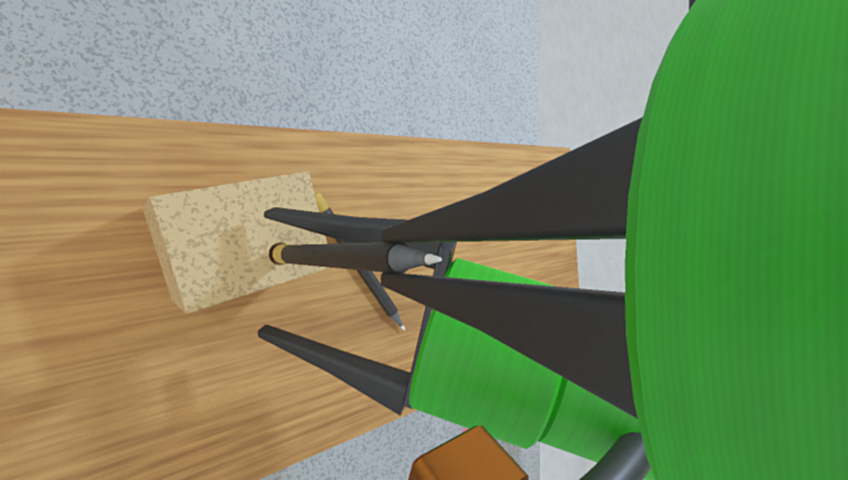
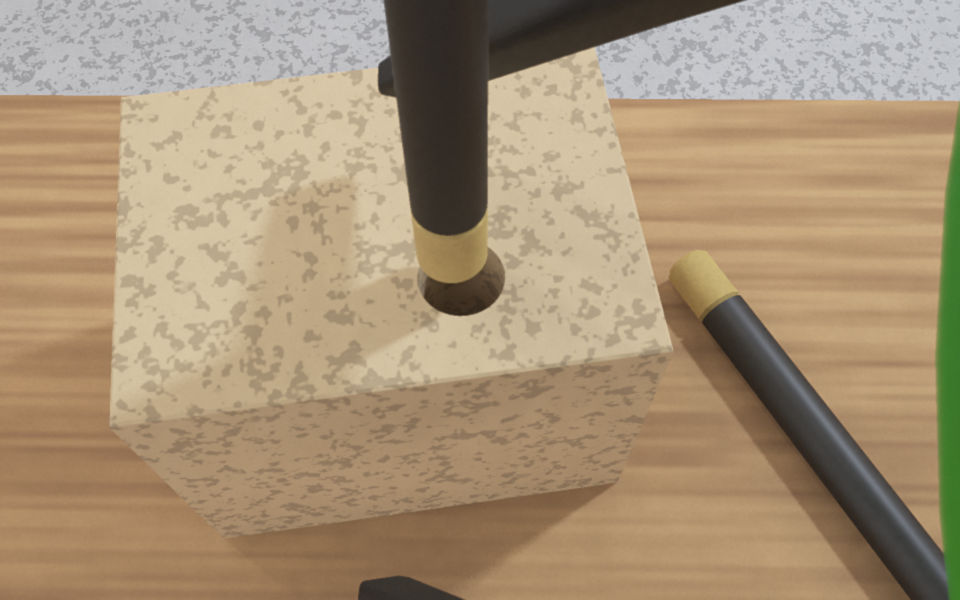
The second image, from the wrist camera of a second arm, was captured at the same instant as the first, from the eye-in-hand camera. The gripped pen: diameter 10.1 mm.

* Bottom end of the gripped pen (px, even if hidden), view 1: [281, 253]
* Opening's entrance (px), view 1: [280, 253]
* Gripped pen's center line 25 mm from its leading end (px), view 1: [298, 254]
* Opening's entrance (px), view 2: [461, 276]
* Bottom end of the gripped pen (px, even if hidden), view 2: [452, 255]
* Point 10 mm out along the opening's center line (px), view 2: [459, 242]
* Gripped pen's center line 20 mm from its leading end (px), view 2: [447, 173]
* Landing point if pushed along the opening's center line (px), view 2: [453, 276]
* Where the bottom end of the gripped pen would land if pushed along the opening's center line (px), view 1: [278, 253]
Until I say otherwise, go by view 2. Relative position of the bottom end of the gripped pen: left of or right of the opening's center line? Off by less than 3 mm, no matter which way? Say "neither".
neither
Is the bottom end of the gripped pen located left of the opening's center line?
Yes
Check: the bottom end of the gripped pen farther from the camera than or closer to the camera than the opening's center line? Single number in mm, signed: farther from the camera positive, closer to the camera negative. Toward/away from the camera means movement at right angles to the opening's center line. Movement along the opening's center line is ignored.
0
